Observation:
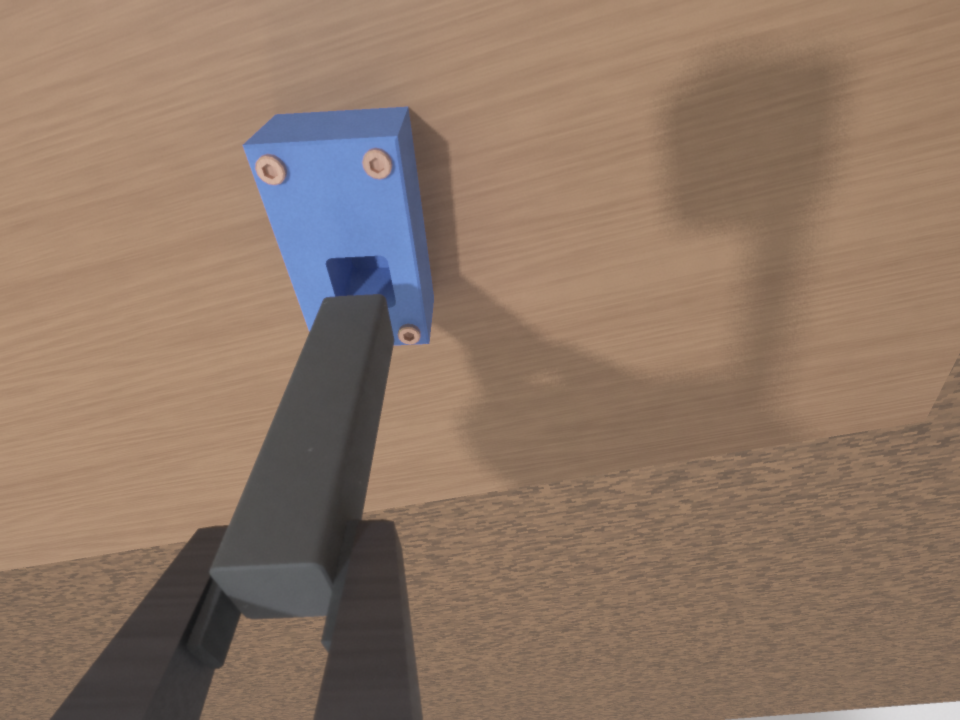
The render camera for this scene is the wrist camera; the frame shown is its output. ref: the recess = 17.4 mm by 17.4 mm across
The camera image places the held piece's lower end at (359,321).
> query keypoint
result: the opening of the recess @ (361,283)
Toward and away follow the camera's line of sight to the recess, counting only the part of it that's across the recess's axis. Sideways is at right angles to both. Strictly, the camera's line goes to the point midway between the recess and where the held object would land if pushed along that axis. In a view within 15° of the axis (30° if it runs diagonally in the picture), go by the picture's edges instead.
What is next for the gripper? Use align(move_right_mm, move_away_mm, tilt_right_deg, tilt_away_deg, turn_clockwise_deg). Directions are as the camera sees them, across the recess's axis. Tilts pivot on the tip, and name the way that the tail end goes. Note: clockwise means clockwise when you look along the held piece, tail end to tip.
align(-2.3, -1.9, 0, 2, 0)

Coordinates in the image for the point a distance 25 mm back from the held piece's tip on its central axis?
(341,384)

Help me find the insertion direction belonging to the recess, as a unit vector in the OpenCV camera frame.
[-0.01, -0.66, 0.75]

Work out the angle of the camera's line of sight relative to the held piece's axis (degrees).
37°

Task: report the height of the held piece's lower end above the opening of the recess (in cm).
1.42 cm

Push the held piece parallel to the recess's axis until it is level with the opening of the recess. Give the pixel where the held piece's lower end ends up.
(368,291)

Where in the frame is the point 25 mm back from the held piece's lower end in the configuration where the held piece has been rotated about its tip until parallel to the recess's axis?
(340,386)
